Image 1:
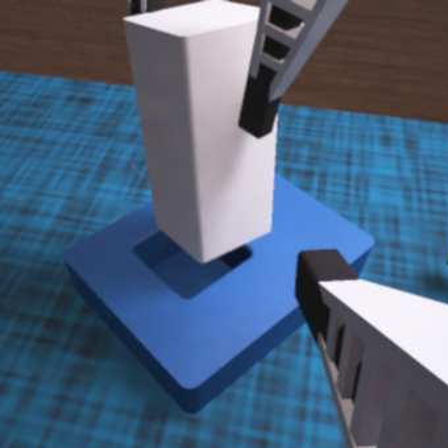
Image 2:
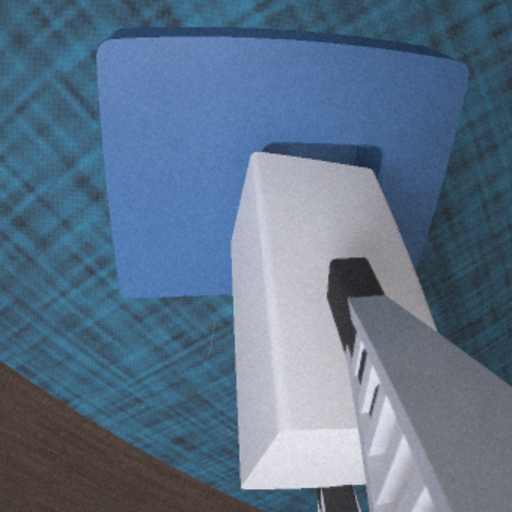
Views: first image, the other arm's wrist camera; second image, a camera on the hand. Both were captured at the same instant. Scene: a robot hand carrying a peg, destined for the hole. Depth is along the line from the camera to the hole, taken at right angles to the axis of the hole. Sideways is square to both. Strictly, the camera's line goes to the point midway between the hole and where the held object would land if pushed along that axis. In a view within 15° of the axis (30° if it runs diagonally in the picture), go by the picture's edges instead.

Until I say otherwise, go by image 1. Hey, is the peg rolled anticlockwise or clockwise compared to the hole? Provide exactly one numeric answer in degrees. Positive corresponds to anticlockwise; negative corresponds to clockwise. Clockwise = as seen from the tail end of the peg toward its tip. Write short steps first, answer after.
Across its tip, its midline runs from (176, 243) to (245, 212)
Matched to the hole, that would run from (179, 245) to (242, 210)
So it's rolled about 6° clockwise
Answer: -6
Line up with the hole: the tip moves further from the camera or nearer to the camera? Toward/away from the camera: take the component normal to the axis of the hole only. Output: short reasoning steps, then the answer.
Image 1: tip at (212, 227), hole at (191, 250)
Image 2: tip at (299, 209), hole at (319, 202)
Let g be the gap along the axis, d the offset away from image 1's camera, and s the offset to the right in image 1
s ≈ 8.7 mm
In image 1 it looks 8.8 mm out along the axis: 0.68 g + 0.73 d - 0.03 s = 8.8
In image 2 it looks -5.8 mm across the axis (right is positive): -0.96 d - 0.27 s = -5.8
Solving: g = 9.5 mm, d = 3.6 mm
Answer: Nearer
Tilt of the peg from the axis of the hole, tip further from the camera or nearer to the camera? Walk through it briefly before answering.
Tip at (212, 227)
50 mm back along its center line: (205, 95)
If it were straight, that would be at (215, 108)
The difference has a component of 16.1 px further from the camera
At about 1.73 px/mm, that's 16.1 / 1.73 = 9.3 mm
Its tail end leans asin(9.3 / 50) = 11° that way, so its tip points nearer to the camera
Answer: Nearer
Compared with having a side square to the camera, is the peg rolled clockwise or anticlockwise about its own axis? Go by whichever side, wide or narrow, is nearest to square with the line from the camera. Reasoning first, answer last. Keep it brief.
Across its tip, its midline runs from (176, 243) to (245, 212)
Square to the camera, that would run from (170, 229) to (254, 224)
So it's rolled about 34° anticlockwise
Answer: Anticlockwise
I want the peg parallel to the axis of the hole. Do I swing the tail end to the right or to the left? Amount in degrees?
3 deg right
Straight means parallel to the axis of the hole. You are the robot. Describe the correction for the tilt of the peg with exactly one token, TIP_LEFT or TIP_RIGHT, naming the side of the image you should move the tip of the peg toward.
TIP_LEFT
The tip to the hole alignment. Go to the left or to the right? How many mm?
8.7 mm left
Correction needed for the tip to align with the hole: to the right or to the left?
Left
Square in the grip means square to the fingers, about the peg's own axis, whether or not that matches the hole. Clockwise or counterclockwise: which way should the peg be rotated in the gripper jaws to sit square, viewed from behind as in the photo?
Counterclockwise
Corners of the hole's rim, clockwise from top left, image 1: (129, 247), (196, 207), (254, 253), (185, 300)
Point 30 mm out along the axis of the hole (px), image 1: (189, 192)
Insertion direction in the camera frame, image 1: [0.00, 0.57, 0.82]
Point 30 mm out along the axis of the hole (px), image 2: (351, 260)
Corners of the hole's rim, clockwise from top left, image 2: (264, 145), (385, 148), (362, 250), (255, 254)
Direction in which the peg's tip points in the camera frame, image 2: [-0.04, -0.72, 0.69]
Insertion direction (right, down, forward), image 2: [-0.13, -0.58, 0.80]
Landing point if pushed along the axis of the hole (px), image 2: (292, 194)
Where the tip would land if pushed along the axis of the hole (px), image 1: (212, 243)
